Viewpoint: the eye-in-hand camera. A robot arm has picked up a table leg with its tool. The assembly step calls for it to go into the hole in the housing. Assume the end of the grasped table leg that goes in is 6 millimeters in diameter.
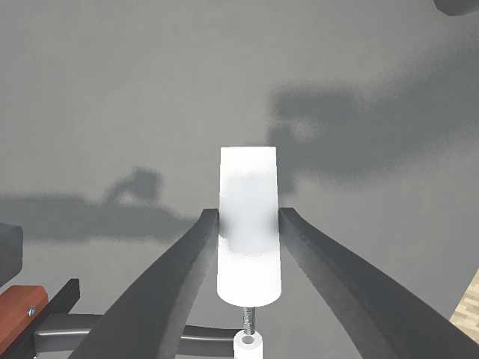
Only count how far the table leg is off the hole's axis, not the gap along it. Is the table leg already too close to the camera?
No
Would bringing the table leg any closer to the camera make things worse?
No
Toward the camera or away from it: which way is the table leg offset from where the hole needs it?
Away
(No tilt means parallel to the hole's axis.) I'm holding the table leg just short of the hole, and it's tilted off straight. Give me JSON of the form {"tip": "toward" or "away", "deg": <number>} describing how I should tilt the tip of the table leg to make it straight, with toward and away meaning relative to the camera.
{"tip": "away", "deg": 5}
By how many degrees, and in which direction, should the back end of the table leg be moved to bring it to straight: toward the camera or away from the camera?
5°, toward the camera
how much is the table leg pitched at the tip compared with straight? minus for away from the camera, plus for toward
+5°
